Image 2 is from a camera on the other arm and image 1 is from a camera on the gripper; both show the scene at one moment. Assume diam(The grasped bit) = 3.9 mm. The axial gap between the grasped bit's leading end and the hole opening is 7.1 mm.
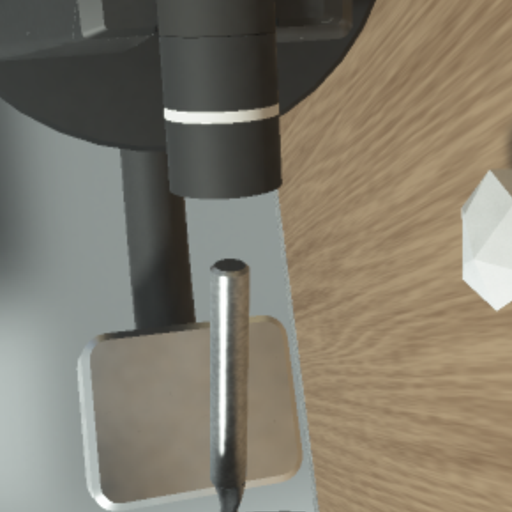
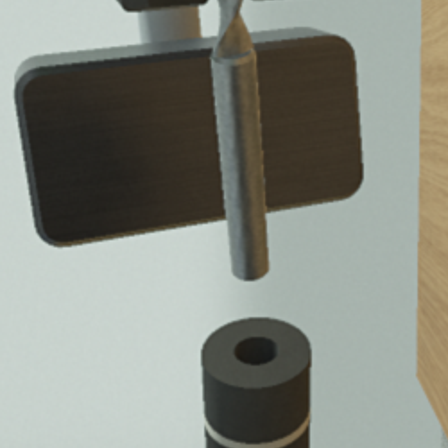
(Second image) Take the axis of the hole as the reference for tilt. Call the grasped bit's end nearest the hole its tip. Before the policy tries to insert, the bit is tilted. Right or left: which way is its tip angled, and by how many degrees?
Right, 3 degrees

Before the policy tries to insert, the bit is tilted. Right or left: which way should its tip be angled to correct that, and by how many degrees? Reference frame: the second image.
Left, 3 degrees

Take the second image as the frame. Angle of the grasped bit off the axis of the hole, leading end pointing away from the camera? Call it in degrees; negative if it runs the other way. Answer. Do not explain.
+7

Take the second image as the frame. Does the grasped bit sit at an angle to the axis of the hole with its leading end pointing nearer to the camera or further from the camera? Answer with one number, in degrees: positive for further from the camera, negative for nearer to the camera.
+7

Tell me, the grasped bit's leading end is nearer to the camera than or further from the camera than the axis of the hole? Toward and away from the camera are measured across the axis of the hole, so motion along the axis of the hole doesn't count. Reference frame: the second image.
Further

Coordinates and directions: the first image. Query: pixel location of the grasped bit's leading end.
(230, 265)

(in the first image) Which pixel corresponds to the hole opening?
(226, 185)

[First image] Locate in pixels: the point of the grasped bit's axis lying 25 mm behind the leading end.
(228, 476)

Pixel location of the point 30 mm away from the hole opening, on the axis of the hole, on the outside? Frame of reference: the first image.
(241, 454)

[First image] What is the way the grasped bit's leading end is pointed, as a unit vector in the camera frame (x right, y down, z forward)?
[0.05, -0.94, -0.34]

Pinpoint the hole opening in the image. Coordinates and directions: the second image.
(256, 350)

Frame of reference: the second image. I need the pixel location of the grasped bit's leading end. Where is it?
(250, 271)

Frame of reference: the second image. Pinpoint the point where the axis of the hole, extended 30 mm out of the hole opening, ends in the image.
(251, 79)

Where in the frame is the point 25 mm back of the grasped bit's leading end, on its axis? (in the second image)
(233, 55)

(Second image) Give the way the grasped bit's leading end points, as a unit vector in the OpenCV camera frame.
[0.00, 0.83, 0.55]

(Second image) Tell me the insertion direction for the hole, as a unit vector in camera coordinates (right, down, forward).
[-0.04, 0.90, 0.44]

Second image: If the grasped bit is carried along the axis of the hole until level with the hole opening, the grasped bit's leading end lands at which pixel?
(251, 327)

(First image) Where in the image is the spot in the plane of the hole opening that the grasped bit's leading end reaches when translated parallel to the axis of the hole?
(226, 194)

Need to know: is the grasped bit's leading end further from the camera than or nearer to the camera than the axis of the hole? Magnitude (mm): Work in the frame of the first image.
Nearer, 3.9 mm

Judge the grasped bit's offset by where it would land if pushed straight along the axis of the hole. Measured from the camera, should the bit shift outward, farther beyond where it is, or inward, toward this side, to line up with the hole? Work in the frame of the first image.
Outward
